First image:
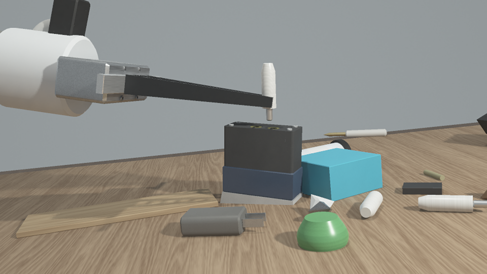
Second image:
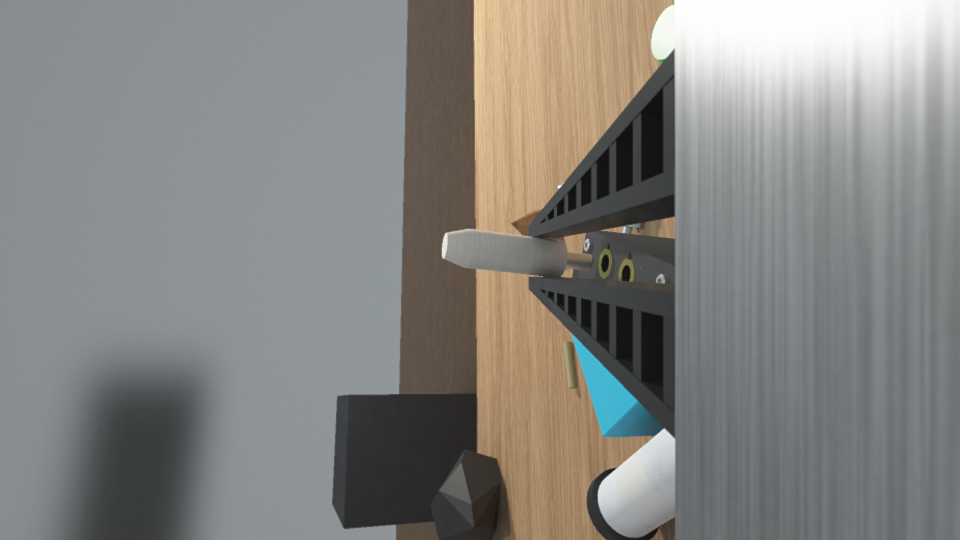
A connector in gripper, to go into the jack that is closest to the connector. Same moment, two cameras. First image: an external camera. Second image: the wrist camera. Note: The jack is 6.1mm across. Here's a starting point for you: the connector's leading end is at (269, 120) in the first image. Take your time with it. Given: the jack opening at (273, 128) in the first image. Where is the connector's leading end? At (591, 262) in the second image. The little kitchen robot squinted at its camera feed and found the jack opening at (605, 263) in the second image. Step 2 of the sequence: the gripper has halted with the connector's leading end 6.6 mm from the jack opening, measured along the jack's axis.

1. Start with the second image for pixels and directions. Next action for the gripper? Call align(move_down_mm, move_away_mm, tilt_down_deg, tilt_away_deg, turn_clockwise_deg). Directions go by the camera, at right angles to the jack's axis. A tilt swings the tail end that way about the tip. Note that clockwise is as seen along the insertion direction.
align(-0.3, 3.6, 1, 2, 0)
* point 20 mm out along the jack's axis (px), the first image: (273, 105)
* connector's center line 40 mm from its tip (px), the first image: (268, 73)
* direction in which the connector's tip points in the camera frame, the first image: [0.04, 0.98, 0.20]
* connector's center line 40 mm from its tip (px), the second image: (473, 249)
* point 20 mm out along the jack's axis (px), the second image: (548, 257)
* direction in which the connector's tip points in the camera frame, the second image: [0.96, 0.11, 0.25]
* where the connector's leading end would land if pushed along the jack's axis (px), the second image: (609, 264)
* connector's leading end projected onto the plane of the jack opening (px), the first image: (269, 127)
